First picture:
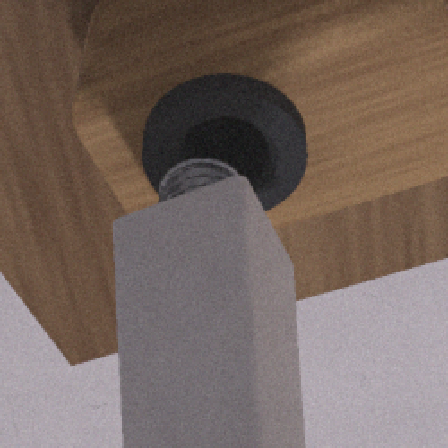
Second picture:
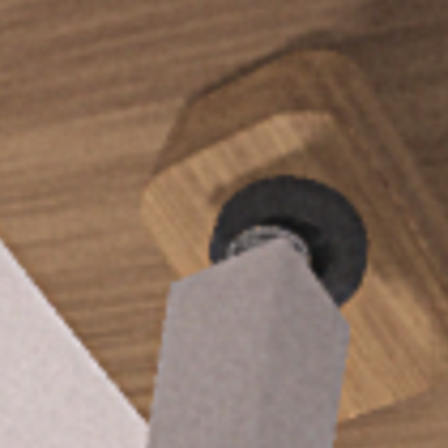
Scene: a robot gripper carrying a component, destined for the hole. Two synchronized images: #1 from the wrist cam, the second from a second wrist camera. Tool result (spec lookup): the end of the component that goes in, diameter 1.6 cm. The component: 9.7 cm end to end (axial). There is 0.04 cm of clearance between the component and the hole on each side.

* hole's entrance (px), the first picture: (224, 158)
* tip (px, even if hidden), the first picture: (201, 189)
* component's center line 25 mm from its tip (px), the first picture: (207, 289)
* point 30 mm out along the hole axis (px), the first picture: (223, 276)
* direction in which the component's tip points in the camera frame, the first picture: [-0.06, -0.54, 0.84]
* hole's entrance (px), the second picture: (287, 258)
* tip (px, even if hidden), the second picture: (268, 257)
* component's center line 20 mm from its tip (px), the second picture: (258, 327)
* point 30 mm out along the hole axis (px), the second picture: (270, 356)
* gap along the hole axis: 5.8 mm
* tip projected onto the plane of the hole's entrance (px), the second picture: (272, 241)
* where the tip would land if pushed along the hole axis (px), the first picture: (202, 168)
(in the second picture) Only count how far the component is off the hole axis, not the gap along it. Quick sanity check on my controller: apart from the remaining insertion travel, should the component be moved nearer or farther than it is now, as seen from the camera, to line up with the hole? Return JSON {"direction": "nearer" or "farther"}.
{"direction": "farther"}
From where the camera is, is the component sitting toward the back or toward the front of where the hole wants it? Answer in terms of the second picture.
front
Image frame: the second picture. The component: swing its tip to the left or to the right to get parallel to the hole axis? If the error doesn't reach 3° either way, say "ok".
ok
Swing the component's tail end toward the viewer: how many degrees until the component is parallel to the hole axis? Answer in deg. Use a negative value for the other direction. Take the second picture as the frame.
3.1
